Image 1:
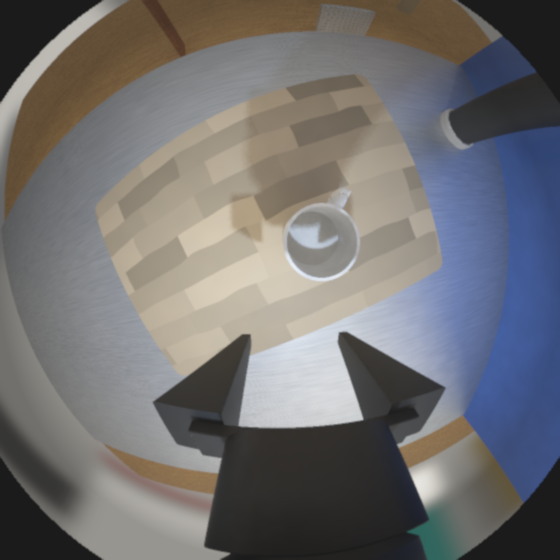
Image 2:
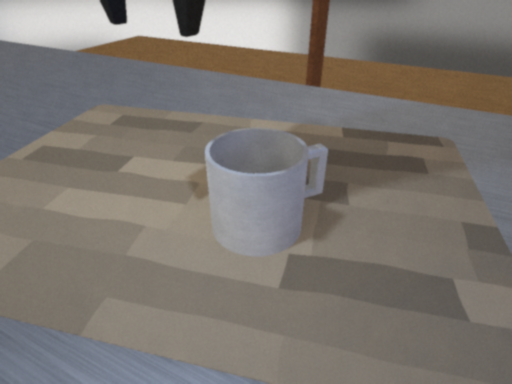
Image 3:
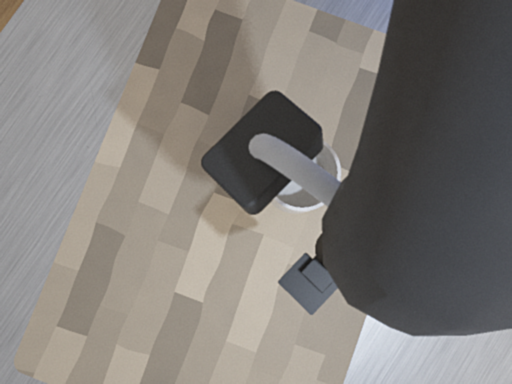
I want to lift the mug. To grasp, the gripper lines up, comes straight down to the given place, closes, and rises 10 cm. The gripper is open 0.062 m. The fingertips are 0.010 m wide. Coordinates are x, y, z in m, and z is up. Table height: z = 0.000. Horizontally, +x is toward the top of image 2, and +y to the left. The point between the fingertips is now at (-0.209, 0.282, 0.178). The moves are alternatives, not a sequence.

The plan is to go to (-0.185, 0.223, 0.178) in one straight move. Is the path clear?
Yes.

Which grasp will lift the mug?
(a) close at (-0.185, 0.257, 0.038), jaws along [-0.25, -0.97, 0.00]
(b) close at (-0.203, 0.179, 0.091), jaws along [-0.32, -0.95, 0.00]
(a)

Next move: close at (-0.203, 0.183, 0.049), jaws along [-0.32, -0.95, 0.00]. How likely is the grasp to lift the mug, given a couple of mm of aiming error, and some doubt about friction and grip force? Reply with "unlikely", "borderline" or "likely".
likely

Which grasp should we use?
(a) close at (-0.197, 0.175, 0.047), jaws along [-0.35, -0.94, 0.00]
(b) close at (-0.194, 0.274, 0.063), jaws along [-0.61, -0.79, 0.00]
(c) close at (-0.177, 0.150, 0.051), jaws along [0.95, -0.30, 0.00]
(a)

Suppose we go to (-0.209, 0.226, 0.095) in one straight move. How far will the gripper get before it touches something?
All the way

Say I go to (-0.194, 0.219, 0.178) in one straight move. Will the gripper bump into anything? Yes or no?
No
